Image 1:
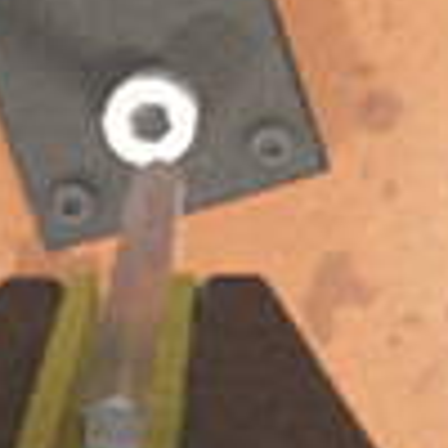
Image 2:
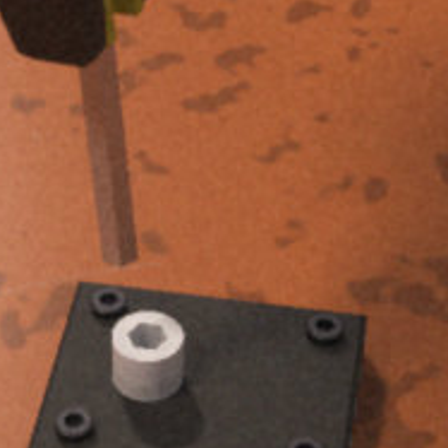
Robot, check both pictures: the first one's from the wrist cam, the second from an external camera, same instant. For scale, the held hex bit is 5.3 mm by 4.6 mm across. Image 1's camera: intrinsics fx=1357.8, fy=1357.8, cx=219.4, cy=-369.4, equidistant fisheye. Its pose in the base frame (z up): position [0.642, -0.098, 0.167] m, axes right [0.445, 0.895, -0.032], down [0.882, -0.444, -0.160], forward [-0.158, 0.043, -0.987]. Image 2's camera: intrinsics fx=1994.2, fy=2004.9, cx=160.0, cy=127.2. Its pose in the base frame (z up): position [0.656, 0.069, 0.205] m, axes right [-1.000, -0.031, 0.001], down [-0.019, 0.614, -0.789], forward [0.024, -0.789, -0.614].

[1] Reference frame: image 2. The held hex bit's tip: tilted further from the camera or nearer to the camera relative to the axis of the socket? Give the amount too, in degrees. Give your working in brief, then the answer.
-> If it were straight, the held hex bit would be seen about 48° from end-on
It's seen about 49° from end-on
Its rear end leans 49 - 48 = 1° further from the camera, so its tip points nearer to the camera
Answer: 1° nearer
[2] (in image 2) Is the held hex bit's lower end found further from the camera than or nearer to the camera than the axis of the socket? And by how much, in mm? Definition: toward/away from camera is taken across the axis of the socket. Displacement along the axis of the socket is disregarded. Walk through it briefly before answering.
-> Image 2: tip at (120, 255), socket at (147, 336)
Image 1: tip at (158, 179), socket at (149, 122)
Let g be the gap along the axis, d the offset away from image 2's camera, and s the offset to the right in image 2
s ≈ -3.5 mm
In image 2 it looks 10.2 mm out along the axis: 0.72 g + 0.69 d + 0.01 s = 10.2
In image 1 it looks 3.0 mm across the axis (right is positive): -0.62 d - 0.78 s = 3.0
Solving: g = 14.6 mm, d = -0.4 mm
Answer: 0.4 mm nearer
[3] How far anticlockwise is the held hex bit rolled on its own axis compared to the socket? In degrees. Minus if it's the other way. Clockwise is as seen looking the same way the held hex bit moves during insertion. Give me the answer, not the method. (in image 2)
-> -16
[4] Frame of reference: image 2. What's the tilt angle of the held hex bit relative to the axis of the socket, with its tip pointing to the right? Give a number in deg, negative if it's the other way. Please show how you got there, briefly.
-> Tip at (120, 255)
30 mm back along its center line: (97, 64)
If it were straight, that would be at (117, 65)
The difference has a component of 19.6 px to the left
At about 8.41 px/mm, that's 19.6 / 8.41 = 2.3 mm
Its rear end leans asin(2.3 / 30) = 4° that way, so its tip points to the right
Answer: 4
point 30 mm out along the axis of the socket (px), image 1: (120, 189)
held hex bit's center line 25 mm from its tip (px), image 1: (143, 273)
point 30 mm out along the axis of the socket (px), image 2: (146, 159)
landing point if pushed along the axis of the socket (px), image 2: (121, 339)
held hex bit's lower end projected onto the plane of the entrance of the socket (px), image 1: (169, 147)
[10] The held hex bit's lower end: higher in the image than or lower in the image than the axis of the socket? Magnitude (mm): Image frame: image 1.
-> 2.8 mm lower
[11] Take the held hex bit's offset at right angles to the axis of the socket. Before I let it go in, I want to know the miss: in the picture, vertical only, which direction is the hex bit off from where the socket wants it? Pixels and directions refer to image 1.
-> Down
